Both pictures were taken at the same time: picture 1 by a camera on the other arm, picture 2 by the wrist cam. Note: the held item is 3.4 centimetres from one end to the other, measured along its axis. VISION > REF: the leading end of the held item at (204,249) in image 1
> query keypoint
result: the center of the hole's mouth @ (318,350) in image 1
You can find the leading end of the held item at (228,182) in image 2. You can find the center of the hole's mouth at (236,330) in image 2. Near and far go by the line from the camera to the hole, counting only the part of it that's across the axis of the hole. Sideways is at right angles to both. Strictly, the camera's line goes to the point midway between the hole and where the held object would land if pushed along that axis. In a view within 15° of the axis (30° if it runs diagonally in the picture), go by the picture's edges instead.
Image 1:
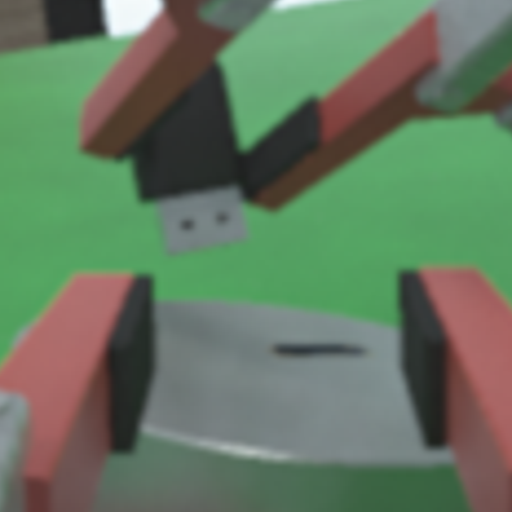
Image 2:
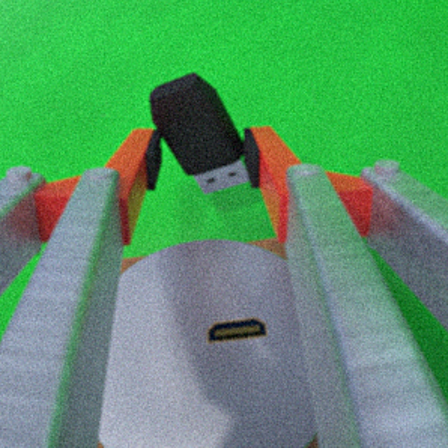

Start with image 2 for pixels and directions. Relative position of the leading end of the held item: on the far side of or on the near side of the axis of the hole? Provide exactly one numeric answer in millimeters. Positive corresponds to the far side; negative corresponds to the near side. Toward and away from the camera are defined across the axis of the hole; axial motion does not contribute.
37.7
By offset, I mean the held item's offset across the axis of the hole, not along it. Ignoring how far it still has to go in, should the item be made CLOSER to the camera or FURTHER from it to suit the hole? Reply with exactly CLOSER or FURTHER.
CLOSER
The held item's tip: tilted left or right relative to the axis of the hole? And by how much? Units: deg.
right, 5.1°
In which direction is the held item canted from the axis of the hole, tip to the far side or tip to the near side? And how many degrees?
near side, 20.7°
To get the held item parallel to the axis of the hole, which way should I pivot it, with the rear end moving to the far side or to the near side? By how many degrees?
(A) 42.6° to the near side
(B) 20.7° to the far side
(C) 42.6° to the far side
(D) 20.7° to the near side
D
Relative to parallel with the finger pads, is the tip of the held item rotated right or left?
right
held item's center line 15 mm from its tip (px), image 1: (186,157)
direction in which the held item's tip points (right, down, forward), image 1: [0.20, 0.98, -0.06]
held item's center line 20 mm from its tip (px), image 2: (197,128)
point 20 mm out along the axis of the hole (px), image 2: (219,308)
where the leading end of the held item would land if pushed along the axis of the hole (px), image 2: (231,191)
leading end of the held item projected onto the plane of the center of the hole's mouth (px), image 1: (201,277)
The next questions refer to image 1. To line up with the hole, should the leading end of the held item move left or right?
right
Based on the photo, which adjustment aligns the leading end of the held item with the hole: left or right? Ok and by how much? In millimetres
right, 18.3 mm
